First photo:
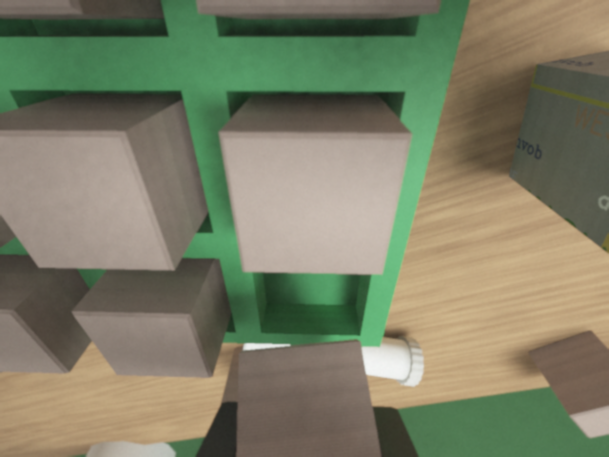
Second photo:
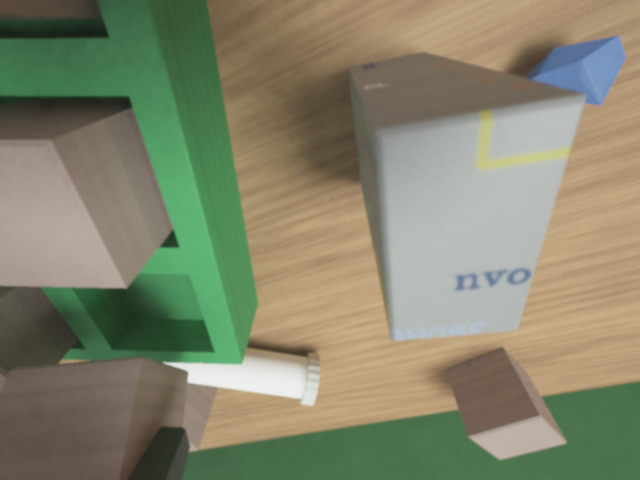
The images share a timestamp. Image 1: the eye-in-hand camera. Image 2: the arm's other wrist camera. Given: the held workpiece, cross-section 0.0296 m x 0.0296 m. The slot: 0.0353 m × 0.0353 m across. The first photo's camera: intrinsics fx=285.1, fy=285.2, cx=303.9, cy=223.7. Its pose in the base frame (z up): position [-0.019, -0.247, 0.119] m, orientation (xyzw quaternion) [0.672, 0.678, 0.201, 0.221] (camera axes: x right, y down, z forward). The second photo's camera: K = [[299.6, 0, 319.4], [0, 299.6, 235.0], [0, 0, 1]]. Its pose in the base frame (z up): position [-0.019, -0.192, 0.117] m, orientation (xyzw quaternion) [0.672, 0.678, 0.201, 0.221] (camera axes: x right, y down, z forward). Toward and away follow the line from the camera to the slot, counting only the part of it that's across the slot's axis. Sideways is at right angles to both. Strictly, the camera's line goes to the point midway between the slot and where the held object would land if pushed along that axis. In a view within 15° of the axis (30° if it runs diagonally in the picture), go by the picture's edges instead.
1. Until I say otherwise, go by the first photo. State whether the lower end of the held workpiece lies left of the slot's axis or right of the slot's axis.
left
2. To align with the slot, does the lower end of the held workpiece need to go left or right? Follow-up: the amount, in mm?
right, 2.8 mm
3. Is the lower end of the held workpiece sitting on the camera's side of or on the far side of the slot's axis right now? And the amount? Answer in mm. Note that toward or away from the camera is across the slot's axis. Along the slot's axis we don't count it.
far side, 4.5 mm
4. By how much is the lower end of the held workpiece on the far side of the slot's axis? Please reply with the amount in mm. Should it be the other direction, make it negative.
4.5
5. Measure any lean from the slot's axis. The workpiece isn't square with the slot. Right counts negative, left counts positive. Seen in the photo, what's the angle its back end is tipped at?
-7°
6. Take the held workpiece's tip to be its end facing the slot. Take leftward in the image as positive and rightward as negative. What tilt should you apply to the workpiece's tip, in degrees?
-7°
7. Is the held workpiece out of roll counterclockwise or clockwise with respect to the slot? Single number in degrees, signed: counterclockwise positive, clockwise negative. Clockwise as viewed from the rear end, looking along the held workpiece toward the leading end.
0
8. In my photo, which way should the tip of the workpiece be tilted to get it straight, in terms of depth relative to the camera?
Away from the camera
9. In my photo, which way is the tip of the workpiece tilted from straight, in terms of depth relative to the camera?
Toward the camera
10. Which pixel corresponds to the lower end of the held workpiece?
[300, 351]
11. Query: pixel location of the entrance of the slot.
[311, 301]
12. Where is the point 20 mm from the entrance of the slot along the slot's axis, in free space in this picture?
[310, 361]
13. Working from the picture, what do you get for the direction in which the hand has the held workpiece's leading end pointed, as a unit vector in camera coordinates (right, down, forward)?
[-0.09, -0.86, 0.50]
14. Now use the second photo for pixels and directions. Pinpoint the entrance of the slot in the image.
[146, 316]
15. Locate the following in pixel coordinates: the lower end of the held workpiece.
[114, 368]
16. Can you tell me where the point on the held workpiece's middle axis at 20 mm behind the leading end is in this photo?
[93, 459]
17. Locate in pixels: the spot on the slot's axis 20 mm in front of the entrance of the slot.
[105, 379]
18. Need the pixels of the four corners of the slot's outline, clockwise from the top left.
[61, 271], [188, 274], [215, 352], [112, 350]
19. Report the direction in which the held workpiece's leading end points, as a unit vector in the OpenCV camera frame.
[-0.09, -0.86, 0.50]
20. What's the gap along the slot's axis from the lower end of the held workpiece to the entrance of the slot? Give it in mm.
14.4 mm
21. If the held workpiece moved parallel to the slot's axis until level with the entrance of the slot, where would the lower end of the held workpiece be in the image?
[141, 325]
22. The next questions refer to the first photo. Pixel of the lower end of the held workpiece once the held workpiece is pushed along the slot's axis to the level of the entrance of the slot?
[302, 310]
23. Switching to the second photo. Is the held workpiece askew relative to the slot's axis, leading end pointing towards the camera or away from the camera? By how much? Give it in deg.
towards, 16 degrees
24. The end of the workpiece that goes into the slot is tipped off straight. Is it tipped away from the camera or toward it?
toward
